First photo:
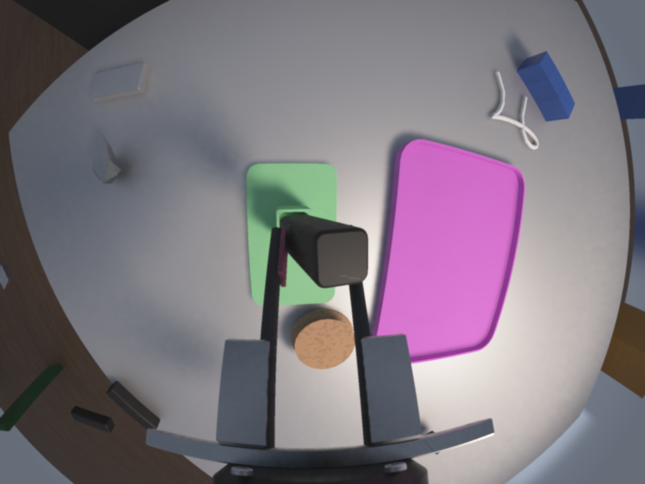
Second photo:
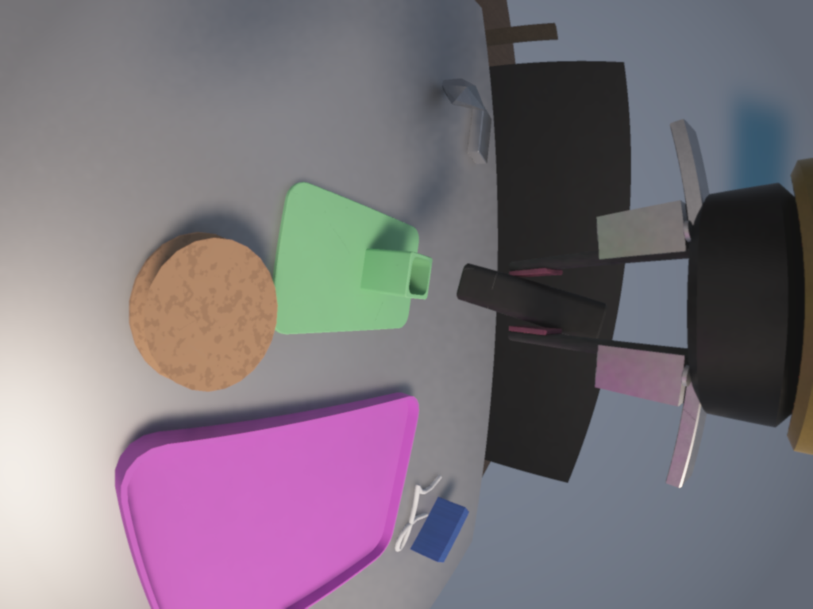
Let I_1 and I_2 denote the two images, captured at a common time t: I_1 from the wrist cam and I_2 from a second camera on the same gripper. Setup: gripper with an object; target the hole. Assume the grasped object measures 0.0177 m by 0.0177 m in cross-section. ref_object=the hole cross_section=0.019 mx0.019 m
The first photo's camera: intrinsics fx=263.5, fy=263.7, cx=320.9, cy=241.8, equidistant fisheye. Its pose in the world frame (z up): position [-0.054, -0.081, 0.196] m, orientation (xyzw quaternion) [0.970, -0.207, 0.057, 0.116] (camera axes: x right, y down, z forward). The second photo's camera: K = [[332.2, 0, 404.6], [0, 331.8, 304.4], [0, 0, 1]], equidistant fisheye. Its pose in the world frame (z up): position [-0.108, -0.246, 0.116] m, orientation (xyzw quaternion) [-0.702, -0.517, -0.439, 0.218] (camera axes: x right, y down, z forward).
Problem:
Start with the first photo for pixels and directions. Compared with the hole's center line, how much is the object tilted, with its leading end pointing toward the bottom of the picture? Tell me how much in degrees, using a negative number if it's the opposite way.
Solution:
2
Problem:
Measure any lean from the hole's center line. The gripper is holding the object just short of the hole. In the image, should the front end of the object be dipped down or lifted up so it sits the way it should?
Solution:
up
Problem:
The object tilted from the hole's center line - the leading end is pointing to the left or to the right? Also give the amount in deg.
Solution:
Left, 8°
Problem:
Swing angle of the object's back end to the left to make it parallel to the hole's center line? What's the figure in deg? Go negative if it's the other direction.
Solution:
8
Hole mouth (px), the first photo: [294, 226]
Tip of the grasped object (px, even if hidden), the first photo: [296, 231]
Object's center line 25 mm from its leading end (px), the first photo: [307, 238]
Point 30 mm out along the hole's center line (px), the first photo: [297, 235]
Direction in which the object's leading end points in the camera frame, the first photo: [-0.30, -0.16, 0.94]
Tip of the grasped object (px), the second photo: [465, 281]
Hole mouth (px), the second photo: [419, 276]
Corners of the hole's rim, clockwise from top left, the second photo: [413, 255], [430, 260], [426, 295], [407, 293]
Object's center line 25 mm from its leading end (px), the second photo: [514, 295]
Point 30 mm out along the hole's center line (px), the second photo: [474, 283]
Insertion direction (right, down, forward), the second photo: [-0.84, -0.15, 0.52]
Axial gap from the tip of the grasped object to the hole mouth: 24.7 mm
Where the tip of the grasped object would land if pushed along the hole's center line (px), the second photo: [421, 275]
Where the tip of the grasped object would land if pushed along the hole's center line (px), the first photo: [293, 225]
